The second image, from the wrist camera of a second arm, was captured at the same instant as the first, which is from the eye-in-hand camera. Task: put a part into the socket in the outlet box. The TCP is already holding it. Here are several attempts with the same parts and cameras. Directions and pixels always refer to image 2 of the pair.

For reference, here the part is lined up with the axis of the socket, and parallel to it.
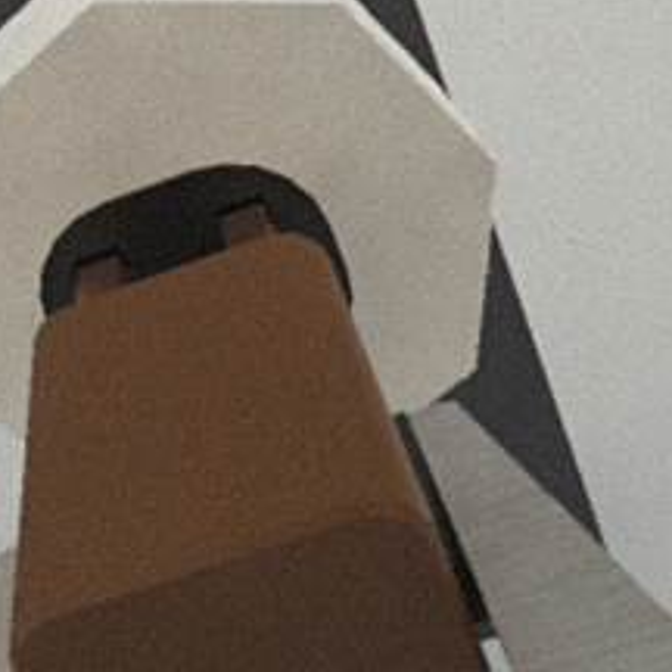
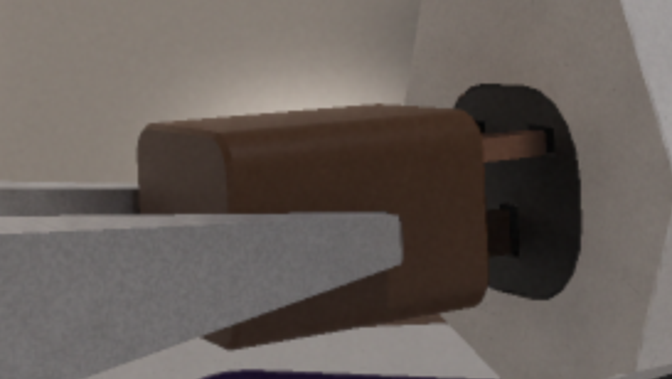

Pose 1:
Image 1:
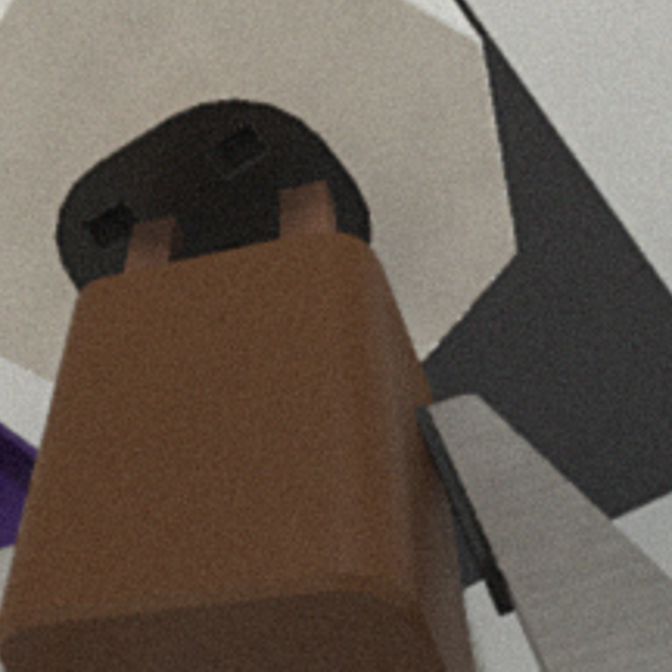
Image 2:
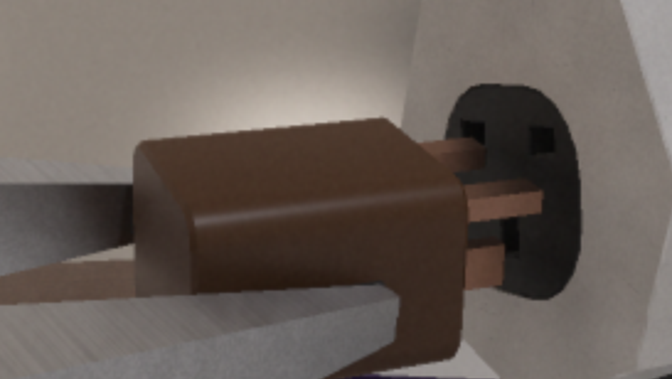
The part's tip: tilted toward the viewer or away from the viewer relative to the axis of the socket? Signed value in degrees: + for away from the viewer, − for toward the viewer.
-7.7
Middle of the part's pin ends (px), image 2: [503, 222]
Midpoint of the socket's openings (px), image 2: [507, 189]
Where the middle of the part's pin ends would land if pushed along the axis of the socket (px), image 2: [520, 219]

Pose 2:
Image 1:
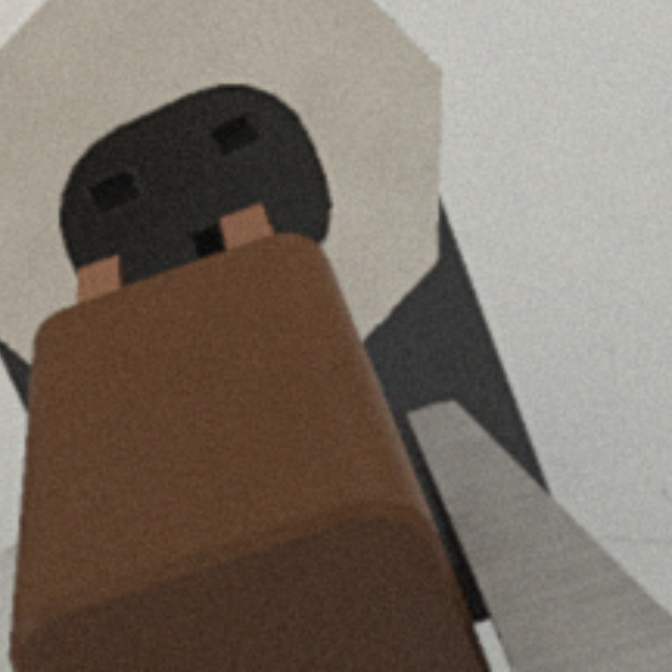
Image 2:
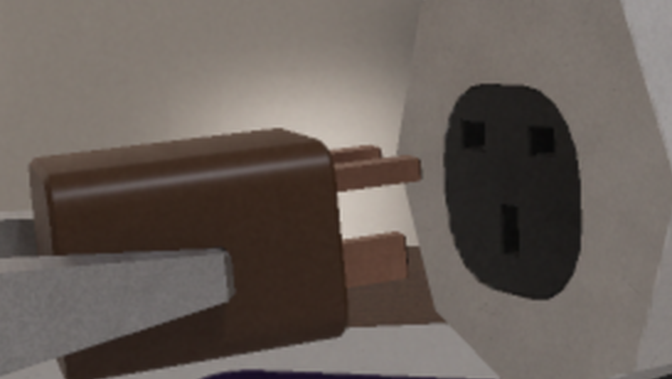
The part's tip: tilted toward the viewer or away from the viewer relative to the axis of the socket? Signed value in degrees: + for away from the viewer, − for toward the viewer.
-12.0
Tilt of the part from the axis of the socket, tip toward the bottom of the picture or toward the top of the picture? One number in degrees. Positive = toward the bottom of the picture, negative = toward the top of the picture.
-0.9
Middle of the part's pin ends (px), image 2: [401, 213]
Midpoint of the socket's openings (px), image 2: [507, 189]
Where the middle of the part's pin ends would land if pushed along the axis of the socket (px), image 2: [487, 201]

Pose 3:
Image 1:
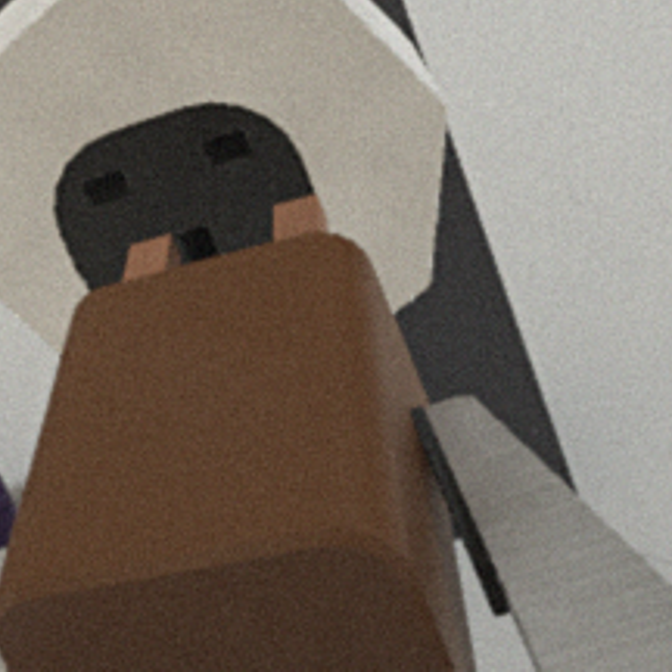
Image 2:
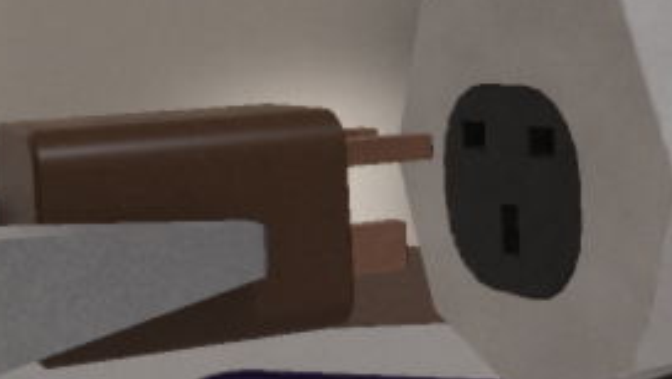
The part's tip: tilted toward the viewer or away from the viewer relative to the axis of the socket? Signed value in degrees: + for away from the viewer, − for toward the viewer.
-6.1
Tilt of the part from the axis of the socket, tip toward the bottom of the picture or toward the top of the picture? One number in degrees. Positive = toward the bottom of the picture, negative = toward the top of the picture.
+1.1
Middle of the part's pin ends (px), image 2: [400, 198]
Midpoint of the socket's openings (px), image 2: [507, 189]
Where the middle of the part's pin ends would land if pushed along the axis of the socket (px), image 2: [539, 181]

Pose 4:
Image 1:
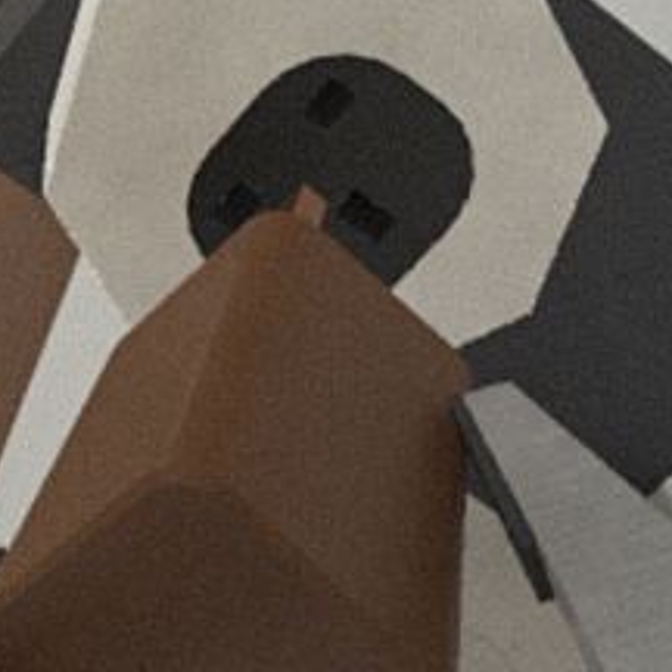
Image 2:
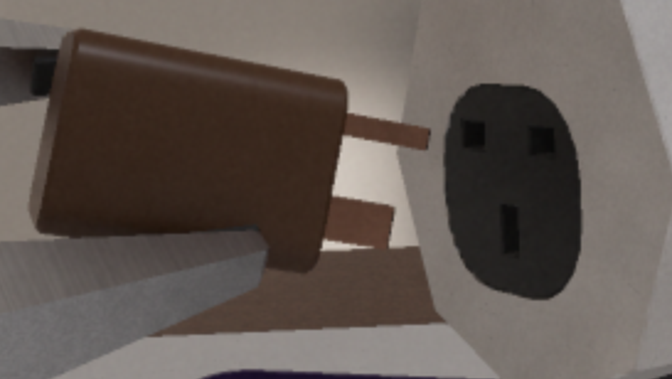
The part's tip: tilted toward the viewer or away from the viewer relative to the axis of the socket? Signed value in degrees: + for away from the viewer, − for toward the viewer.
-11.7
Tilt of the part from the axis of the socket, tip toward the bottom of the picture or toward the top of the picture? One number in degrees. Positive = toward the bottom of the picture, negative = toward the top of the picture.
+16.2
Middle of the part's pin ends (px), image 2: [397, 187]
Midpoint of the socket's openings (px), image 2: [507, 189]
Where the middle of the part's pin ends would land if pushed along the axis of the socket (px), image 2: [477, 177]
